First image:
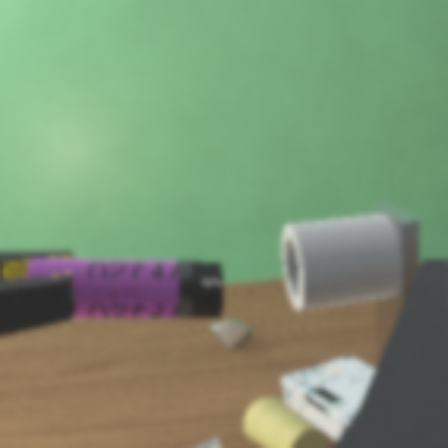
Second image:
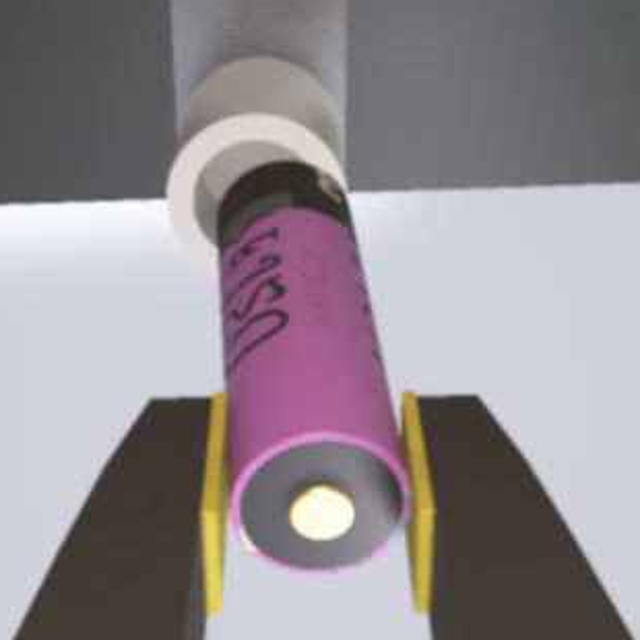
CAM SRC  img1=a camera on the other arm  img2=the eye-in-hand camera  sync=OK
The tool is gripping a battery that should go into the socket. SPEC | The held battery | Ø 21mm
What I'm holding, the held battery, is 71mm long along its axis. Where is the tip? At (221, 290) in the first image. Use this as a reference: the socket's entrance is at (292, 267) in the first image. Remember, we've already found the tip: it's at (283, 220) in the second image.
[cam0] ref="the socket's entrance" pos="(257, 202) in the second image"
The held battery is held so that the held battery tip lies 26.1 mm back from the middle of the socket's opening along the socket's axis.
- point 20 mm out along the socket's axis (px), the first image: (238, 274)
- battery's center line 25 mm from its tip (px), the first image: (153, 289)
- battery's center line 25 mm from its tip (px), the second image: (294, 304)
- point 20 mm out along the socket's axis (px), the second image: (254, 246)
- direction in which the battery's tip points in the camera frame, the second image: [-0.07, -0.58, 0.81]
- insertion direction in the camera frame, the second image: [0.00, -0.48, 0.88]
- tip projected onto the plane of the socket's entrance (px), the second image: (284, 165)
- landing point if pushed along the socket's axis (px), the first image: (290, 280)

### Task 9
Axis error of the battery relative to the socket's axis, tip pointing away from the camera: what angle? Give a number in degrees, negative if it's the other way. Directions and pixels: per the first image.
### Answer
-1

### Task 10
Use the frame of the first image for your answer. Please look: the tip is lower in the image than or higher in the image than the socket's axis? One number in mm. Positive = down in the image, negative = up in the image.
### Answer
5

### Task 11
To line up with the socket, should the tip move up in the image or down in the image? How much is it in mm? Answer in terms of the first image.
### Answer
5 mm up

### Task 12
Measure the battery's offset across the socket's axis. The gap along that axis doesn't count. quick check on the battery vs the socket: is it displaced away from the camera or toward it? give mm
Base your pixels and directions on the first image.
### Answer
away from the camera, 7 mm

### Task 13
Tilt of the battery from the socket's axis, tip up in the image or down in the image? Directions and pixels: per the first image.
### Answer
down

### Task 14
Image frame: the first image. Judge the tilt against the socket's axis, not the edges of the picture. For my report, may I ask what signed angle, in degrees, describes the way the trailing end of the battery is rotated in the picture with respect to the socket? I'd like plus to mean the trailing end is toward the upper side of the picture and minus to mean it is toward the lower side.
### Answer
+8°

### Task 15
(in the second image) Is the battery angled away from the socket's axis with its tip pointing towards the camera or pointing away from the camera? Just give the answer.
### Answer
towards

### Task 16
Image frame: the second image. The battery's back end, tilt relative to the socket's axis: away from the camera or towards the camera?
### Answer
away

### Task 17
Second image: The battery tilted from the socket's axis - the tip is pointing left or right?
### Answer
left

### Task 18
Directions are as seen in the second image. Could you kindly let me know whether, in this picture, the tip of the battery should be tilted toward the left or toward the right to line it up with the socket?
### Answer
The tip should be tilted toward the right.
